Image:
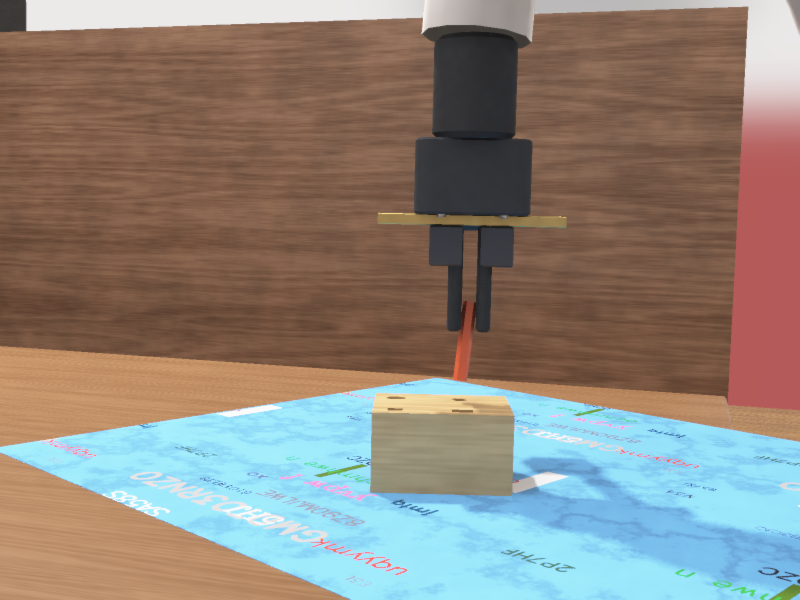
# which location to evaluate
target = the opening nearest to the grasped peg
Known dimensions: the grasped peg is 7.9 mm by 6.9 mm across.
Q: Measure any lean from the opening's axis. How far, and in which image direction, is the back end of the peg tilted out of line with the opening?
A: 5.8° to the right

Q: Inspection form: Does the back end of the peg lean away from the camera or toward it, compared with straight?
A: The back end leans 9.9° away from the camera.

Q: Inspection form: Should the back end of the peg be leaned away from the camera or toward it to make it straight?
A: The back end should be leaned 9.9° toward the camera.

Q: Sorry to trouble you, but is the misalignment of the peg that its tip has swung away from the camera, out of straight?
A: No
